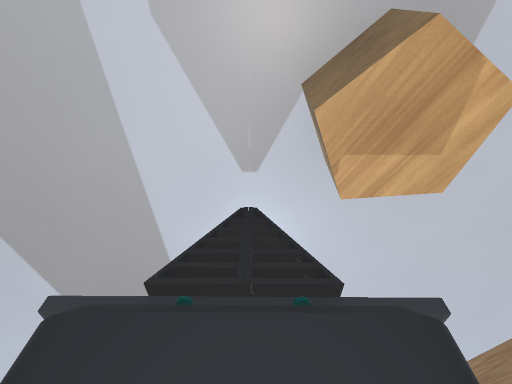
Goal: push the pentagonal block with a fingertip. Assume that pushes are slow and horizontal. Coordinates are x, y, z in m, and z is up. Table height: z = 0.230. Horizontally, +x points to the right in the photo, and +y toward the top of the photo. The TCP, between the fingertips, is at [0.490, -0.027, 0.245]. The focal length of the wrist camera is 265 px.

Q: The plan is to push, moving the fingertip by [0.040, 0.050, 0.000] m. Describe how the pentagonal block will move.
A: It slides, and turns clockwise by about 20° (seen from above).
